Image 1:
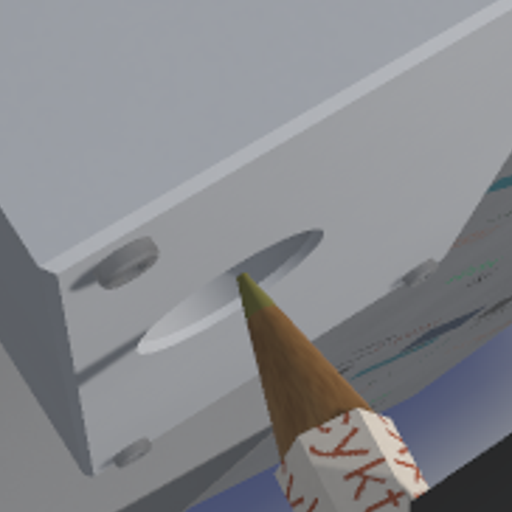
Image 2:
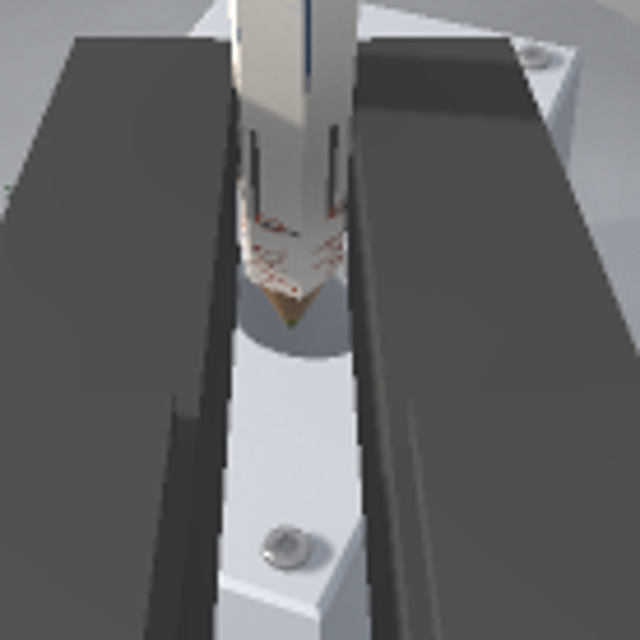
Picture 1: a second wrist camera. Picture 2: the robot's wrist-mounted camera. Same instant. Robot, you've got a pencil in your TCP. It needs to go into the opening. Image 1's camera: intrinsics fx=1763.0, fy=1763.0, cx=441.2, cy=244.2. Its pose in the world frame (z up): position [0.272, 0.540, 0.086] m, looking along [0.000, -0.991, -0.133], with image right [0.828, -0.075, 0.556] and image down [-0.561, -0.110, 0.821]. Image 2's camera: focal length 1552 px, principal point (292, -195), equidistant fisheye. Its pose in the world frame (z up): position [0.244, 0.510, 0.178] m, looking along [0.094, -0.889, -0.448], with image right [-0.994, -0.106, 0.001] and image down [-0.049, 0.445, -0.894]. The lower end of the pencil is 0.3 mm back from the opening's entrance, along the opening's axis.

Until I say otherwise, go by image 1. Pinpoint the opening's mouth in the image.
(231, 292)
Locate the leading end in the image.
(242, 277)
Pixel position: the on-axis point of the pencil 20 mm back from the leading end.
(346, 471)
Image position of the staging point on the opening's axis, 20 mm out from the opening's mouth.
(358, 486)
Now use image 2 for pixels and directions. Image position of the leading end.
(291, 323)
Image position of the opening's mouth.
(314, 295)
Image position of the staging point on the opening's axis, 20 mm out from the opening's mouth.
(316, 153)
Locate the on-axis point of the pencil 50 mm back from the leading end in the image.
(292, 71)
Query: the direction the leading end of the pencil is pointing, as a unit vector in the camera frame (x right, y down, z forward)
[0.00, 0.67, 0.74]
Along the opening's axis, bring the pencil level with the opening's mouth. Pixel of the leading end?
(291, 326)
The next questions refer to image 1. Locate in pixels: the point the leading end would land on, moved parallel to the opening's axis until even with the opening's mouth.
(239, 273)
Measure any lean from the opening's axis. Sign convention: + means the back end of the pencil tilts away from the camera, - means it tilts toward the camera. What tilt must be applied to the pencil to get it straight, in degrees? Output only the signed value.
+21
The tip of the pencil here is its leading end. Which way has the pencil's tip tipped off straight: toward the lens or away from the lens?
Away from the lens, by 21°.
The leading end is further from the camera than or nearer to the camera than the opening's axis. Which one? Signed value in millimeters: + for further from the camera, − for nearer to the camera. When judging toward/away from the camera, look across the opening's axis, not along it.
-5
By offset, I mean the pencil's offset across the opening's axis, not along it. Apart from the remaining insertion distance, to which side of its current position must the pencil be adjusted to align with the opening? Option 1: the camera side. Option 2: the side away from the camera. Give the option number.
2
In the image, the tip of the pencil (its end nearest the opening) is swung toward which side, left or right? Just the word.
right
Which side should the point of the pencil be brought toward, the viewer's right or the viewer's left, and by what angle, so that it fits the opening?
The viewer's left, 4°
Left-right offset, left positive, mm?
-1 mm
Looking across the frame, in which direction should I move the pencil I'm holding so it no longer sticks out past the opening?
To the left.
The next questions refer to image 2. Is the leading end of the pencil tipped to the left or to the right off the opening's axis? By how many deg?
0°
